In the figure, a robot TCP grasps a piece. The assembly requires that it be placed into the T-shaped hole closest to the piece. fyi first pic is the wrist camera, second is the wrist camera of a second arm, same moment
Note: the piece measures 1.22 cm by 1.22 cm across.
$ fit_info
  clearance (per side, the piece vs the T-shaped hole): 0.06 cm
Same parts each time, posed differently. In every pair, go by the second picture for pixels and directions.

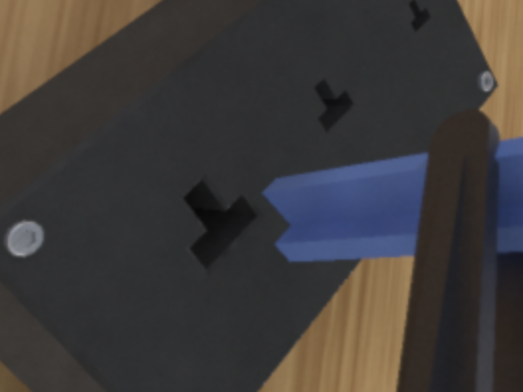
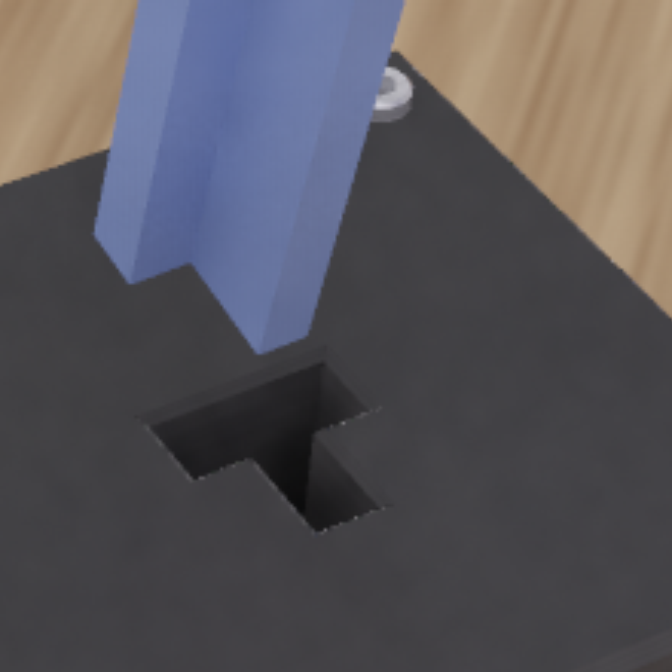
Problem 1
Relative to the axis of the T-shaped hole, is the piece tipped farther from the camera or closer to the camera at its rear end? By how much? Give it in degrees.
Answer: Closer, 8.6 deg
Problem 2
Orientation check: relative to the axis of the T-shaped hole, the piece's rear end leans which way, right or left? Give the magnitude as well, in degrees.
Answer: Right, 6.7 deg
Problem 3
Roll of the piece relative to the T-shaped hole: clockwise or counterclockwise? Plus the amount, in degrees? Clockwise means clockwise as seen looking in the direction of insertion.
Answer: Counterclockwise, 1.1 deg
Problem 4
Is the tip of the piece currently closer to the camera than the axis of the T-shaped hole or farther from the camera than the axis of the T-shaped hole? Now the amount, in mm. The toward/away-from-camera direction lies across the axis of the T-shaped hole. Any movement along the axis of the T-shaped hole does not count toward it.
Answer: Closer, 1.1 mm
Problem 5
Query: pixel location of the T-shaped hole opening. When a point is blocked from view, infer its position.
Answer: (292, 448)

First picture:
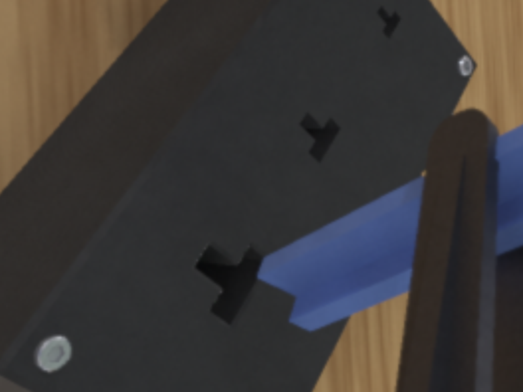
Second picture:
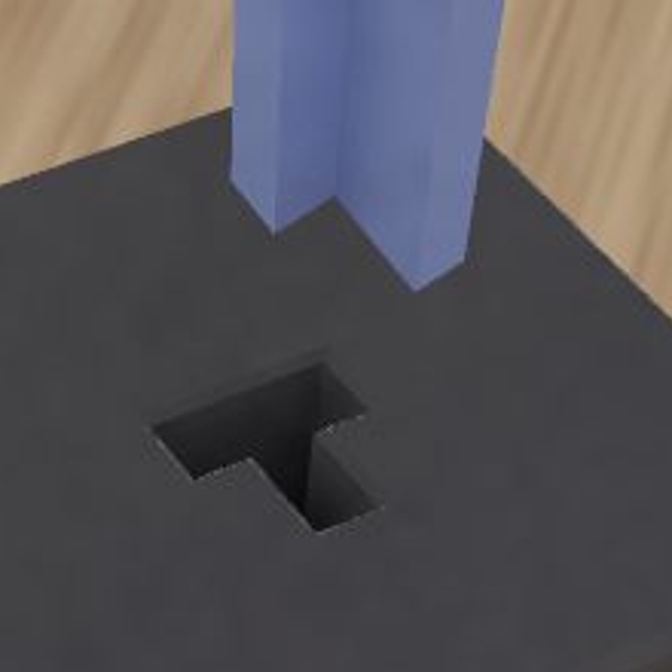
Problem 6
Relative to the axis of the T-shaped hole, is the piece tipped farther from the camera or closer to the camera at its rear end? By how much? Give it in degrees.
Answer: Closer, 21.2 deg
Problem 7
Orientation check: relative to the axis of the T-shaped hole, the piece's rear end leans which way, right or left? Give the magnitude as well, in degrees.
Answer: Left, 0.9 deg
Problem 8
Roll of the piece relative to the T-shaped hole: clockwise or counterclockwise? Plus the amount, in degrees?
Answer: Counterclockwise, 4.7 deg
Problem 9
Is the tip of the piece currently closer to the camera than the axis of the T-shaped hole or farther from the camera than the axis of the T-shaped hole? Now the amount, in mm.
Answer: Closer, 2.0 mm
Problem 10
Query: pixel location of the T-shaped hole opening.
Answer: (292, 448)

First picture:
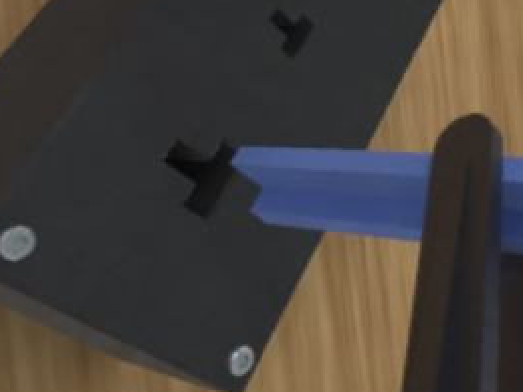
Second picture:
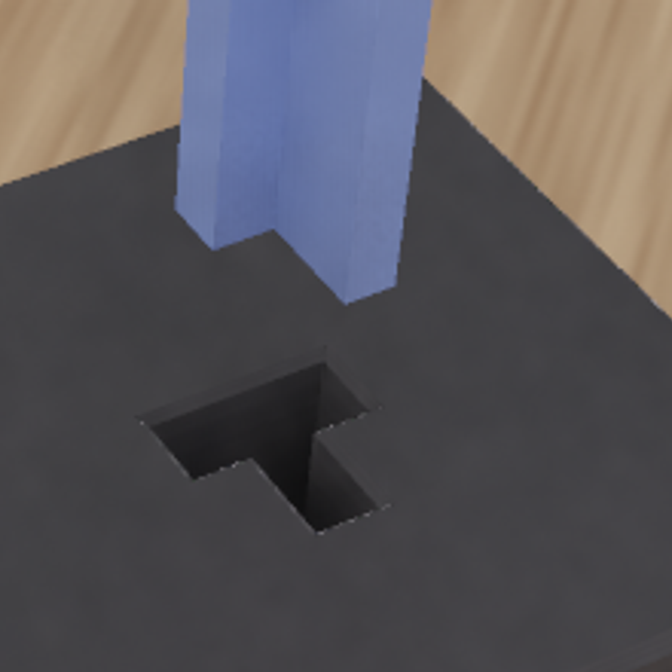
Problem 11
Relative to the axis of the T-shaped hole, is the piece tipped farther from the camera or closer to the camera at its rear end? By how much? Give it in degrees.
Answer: 0.0 deg
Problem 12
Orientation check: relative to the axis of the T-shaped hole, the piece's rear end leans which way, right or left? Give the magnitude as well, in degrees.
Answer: 0.0 deg
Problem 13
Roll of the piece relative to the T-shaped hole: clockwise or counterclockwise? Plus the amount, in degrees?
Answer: 0.0 deg
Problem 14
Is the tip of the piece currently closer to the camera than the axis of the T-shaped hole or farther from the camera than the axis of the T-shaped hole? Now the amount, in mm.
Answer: 0.0 mm
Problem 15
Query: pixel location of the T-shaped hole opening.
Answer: (292, 448)

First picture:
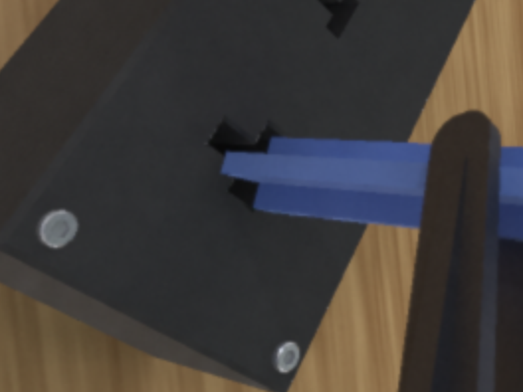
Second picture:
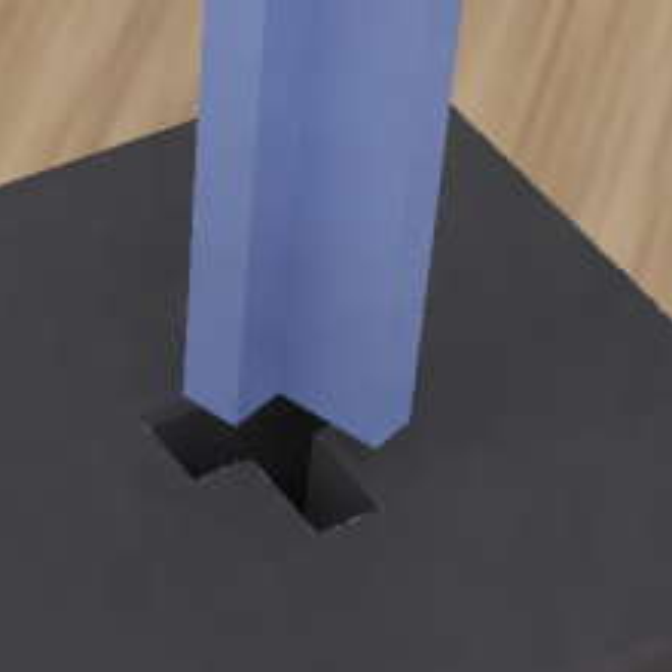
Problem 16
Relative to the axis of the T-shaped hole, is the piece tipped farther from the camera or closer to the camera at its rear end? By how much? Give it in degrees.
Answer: Farther, 0.5 deg
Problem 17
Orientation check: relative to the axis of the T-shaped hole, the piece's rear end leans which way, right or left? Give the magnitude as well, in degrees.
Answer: Left, 0.6 deg
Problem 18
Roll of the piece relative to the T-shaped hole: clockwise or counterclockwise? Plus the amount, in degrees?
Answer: Counterclockwise, 18.8 deg
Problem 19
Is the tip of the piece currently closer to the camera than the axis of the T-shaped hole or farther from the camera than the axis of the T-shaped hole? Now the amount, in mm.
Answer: Farther, 2.5 mm
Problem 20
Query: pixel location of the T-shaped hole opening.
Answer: (292, 448)

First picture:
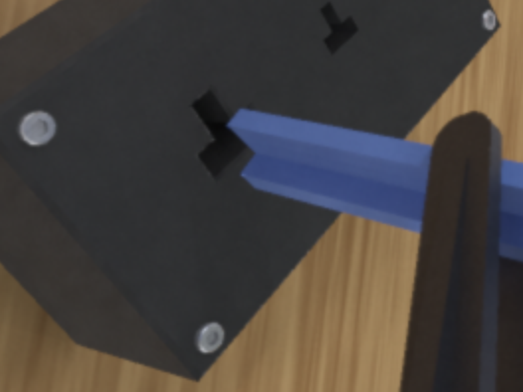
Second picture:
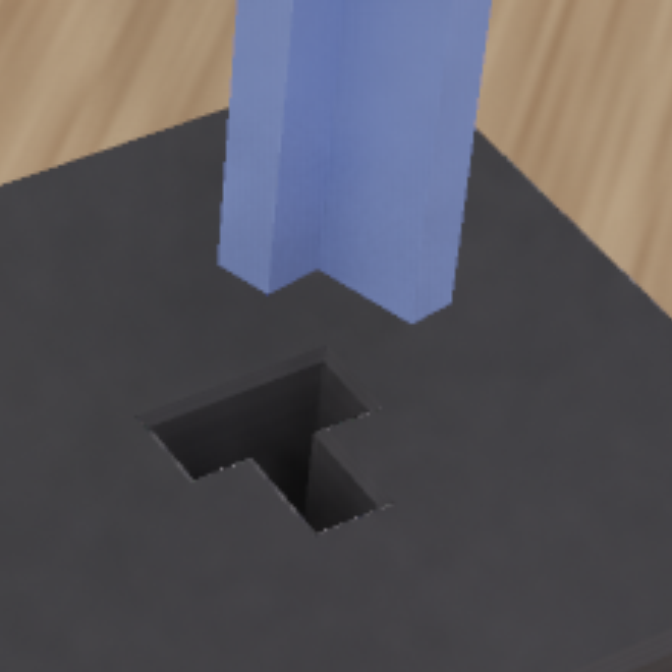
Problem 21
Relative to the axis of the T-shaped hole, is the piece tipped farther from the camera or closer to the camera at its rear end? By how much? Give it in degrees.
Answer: Farther, 7.0 deg
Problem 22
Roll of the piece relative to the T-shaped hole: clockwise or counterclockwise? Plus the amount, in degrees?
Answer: Counterclockwise, 12.9 deg
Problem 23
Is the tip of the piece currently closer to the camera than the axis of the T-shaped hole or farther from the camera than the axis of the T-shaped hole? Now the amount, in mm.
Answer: Farther, 1.9 mm
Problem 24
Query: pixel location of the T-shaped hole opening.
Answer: (292, 448)

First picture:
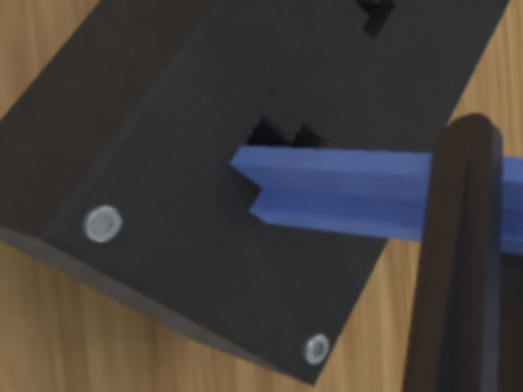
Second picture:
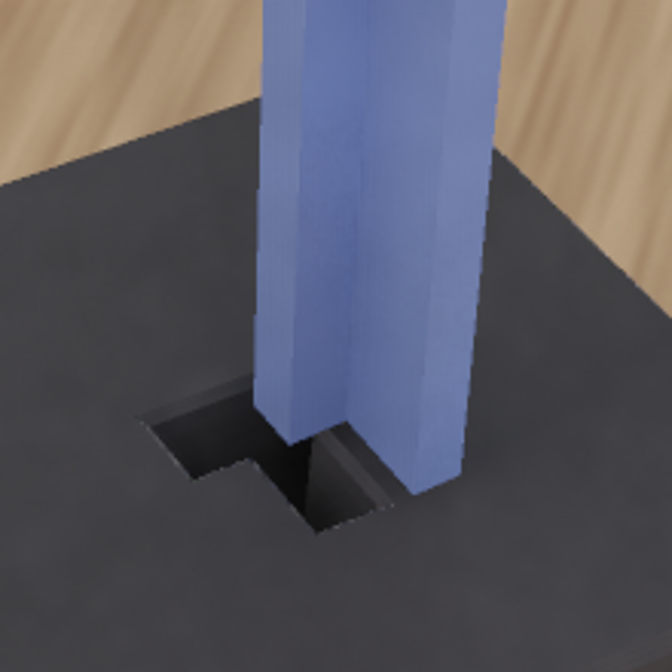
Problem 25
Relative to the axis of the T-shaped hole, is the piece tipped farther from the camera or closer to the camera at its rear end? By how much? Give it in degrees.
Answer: Closer, 1.9 deg
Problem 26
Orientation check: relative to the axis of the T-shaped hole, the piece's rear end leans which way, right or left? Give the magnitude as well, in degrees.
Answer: Left, 2.6 deg
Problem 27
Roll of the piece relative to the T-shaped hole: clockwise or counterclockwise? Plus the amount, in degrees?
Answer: 0.0 deg
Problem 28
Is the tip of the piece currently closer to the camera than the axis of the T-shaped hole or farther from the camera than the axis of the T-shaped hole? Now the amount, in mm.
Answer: Farther, 1.7 mm
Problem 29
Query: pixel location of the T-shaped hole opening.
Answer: (292, 448)
